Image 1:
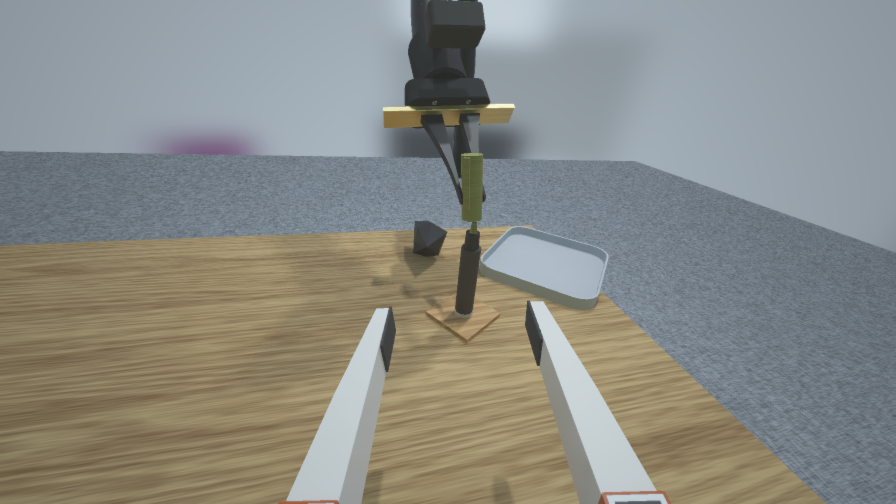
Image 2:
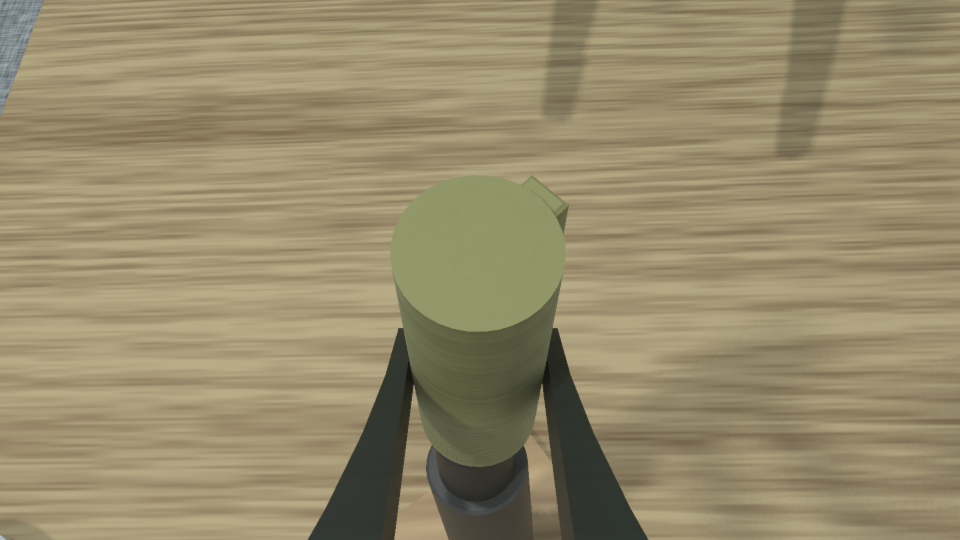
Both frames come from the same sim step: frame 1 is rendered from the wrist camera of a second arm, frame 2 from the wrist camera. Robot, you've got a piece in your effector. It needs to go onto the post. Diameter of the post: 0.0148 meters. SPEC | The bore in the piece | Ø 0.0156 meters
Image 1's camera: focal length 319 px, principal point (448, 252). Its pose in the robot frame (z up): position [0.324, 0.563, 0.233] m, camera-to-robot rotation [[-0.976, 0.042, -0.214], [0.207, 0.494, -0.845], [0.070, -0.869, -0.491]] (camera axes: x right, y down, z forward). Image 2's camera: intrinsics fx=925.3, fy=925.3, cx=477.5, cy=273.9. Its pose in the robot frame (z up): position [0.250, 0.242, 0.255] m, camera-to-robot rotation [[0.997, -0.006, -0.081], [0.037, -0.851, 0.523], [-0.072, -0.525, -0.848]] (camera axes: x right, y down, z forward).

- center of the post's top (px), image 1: (474, 222)
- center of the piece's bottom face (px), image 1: (471, 218)
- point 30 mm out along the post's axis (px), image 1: (478, 191)
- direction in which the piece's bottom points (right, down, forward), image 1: [0.03, 0.91, 0.41]
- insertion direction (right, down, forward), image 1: [-0.07, 0.87, 0.49]
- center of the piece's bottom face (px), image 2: (478, 410)
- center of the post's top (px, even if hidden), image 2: (465, 408)
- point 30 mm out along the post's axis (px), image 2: (447, 321)
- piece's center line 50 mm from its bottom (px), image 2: (478, 280)
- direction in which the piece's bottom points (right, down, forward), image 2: [0.00, 0.43, 0.90]
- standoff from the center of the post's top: 0.0026 m
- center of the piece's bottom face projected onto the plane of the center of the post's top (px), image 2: (479, 416)
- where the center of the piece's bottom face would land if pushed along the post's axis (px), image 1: (471, 221)
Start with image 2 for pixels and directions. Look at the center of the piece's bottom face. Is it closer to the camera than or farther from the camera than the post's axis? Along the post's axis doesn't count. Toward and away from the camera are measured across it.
closer
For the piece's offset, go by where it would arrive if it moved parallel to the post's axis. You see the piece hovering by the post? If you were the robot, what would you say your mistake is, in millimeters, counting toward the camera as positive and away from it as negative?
+1.9 mm
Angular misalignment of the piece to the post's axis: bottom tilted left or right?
left
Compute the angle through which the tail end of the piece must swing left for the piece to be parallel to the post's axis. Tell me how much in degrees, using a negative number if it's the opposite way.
3
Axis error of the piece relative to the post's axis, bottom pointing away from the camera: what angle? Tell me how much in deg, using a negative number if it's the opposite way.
7
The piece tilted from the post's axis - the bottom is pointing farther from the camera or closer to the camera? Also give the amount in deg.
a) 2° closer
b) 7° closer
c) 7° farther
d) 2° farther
c
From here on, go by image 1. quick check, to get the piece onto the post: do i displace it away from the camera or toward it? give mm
toward the camera, 0.6 mm
